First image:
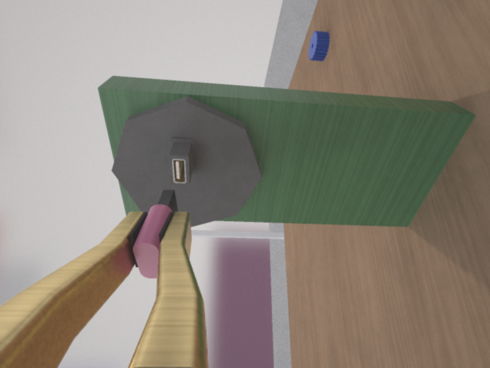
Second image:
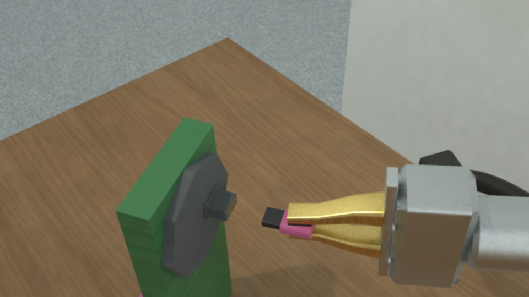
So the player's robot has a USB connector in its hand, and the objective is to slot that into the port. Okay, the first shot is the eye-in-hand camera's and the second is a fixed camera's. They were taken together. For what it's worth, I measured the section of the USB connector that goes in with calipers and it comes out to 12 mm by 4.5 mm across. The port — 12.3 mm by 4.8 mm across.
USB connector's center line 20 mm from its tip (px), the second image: (295, 222)
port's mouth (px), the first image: (179, 171)
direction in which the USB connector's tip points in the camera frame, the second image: [-0.95, -0.16, 0.27]
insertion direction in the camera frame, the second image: [-0.93, -0.23, 0.27]
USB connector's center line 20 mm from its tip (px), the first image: (158, 236)
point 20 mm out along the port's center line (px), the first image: (172, 198)
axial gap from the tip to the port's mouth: 0.0221 m
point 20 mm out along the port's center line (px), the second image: (261, 215)
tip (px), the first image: (171, 201)

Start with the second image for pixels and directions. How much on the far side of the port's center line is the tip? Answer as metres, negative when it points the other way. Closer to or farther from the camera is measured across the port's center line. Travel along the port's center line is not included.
0.0000
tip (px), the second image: (264, 216)

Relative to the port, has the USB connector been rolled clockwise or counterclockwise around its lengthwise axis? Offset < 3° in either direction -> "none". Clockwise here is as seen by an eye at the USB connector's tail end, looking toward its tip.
counterclockwise
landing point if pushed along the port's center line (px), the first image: (179, 171)
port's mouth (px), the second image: (231, 207)
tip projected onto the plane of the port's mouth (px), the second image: (231, 207)
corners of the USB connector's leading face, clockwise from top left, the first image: (163, 189), (174, 189), (178, 213), (167, 213)
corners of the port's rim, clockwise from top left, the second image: (235, 197), (235, 202), (227, 216), (227, 211)

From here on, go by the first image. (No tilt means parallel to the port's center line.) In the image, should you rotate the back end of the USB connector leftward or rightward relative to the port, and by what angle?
Rightward, 4°

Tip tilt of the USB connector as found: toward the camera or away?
As found, the tip is tilted 2° away from the camera.

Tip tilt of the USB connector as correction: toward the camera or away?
As correction, the tip should be tilted 2° toward the camera.
